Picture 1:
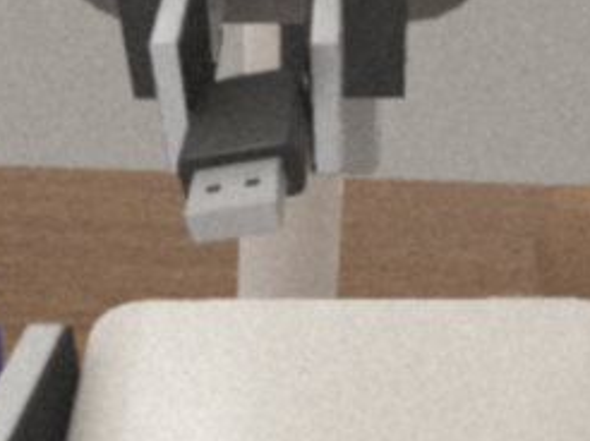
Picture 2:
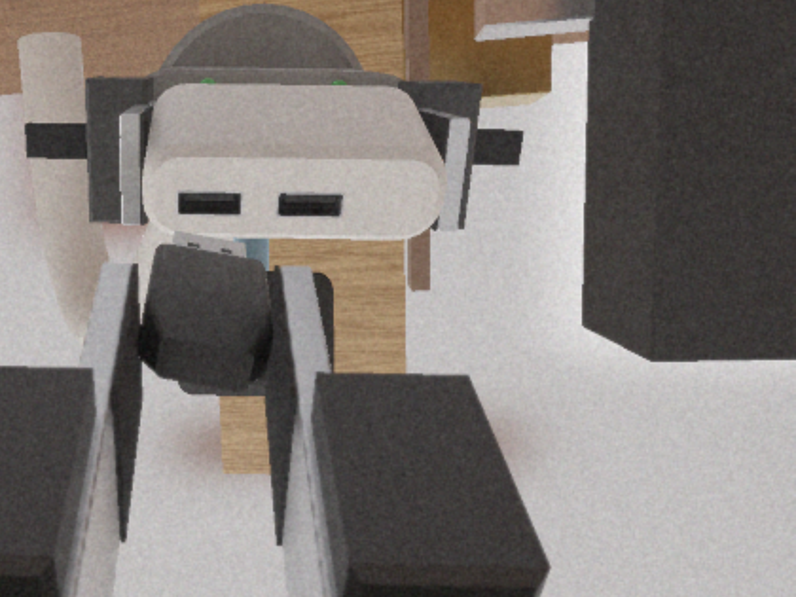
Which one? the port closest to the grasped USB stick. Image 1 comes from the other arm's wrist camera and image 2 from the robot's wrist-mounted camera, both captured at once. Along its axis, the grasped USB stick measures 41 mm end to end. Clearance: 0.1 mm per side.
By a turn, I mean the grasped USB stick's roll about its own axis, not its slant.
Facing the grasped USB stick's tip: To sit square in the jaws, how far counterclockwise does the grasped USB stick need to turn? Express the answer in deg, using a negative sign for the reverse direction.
-10
